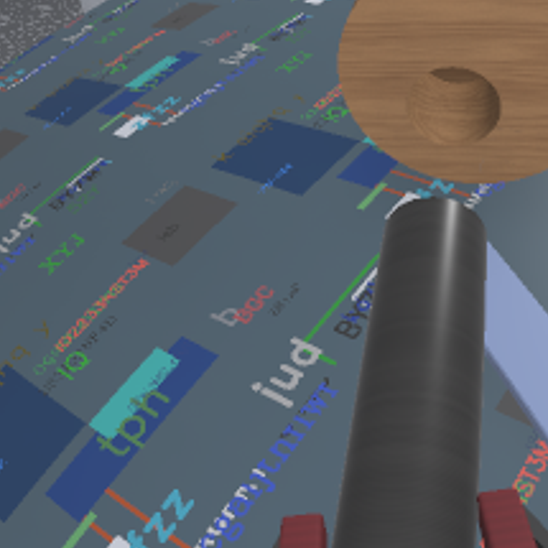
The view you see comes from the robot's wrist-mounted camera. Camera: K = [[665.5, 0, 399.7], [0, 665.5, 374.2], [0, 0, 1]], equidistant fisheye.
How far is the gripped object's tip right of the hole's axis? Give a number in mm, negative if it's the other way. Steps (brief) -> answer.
Leading end at (435, 233), hole at (453, 107)
Gap along the axis ≈ 67.1 mm
Pushed straight in, it lands at (448, 96)
Its miss has a component of 6.1 px left
Scale that way ≈ 3.08 px/mm
Offset = 6.1 / 3.08 = 2.0 mm
Answer: -2.0
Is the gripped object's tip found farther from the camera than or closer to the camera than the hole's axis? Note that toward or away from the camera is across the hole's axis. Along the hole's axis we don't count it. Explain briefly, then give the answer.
Leading end at (435, 233), hole at (453, 107)
Gap along the axis ≈ 67.1 mm
Pushed straight in, it lands at (448, 96)
Its miss has a component of 10.5 px closer to the camera
Scale that way ≈ 2.56 px/mm
Offset = 10.5 / 2.56 = 4.1 mm
Answer: Closer
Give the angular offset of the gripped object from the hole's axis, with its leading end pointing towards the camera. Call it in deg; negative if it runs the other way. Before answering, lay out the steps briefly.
If it were straight, the gripped object would be seen about 42° from end-on
It's seen about 42° from end-on
Its rear end leans 42 - 42 = 0°
Answer: 0
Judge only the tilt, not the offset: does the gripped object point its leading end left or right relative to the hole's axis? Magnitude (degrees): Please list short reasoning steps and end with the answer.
Leading end at (435, 233)
50 mm back along its center line: (418, 400)
If it were straight, that would be at (418, 400)
The difference has a component of 0.0 px right
At about 4.94 px/mm, that's 0.0 / 4.94 = 0.0 mm
Its rear end leans asin(0.0 / 50) = 0° that way
Answer: 0°
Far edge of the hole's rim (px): (450, 145)
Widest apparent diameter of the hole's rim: 95 px
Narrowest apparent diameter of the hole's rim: 78 px
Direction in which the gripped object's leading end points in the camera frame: [0.10, -0.81, 0.58]
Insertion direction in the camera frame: [0.10, -0.81, 0.58]
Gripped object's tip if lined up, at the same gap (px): (442, 245)
